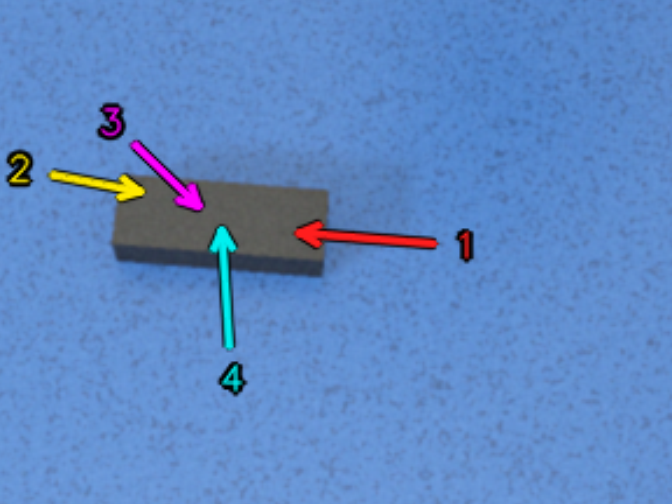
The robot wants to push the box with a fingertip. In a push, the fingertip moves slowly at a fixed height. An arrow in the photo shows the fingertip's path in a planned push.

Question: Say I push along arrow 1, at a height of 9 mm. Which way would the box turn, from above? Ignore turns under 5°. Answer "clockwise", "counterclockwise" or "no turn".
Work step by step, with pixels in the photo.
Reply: The push goes from (433, 243) to (299, 233).
In the photo, it goes mostly left.
The center of mass is at (222, 226).
The push's line passes through the center of mass.
Pushing left, through the center of mass, slides it with almost no turn.
Answer: no turn
